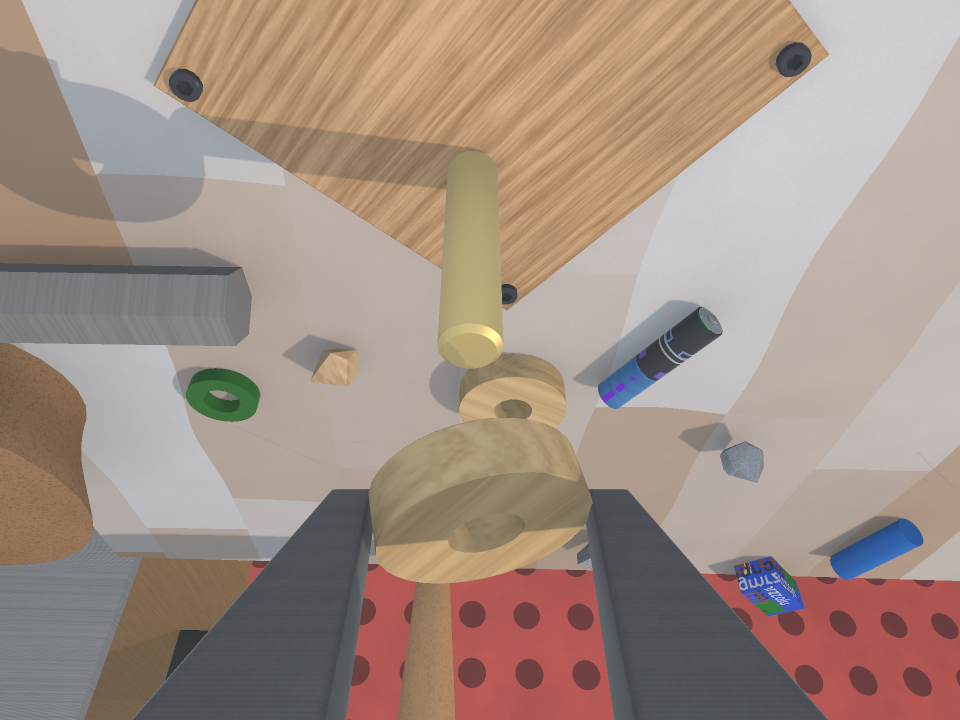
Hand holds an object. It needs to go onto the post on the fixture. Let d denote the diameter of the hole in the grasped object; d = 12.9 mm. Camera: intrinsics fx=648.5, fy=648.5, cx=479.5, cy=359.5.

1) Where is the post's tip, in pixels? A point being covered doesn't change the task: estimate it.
(470, 351)
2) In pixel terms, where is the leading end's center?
(473, 480)
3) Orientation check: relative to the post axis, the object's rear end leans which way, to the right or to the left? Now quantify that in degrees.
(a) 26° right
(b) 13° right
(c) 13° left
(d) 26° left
b
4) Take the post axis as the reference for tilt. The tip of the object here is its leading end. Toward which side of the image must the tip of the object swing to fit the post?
Right
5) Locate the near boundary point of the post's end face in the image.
(470, 333)
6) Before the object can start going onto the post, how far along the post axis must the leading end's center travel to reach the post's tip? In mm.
21 mm
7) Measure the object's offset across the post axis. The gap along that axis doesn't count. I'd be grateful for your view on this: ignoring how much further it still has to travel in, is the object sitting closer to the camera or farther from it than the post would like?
farther
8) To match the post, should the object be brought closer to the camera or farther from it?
Closer
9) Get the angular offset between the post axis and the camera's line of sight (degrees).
48°
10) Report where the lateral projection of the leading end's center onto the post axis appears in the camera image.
(469, 448)
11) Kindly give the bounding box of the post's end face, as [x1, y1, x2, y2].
[443, 333, 496, 368]
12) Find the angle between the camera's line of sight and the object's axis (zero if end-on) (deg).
60°
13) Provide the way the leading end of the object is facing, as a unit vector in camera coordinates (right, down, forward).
[-0.23, -0.74, 0.64]
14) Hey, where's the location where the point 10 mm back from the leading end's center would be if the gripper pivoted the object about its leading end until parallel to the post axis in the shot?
(472, 534)
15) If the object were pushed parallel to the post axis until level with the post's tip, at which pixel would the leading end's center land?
(474, 385)
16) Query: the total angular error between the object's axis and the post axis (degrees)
13°
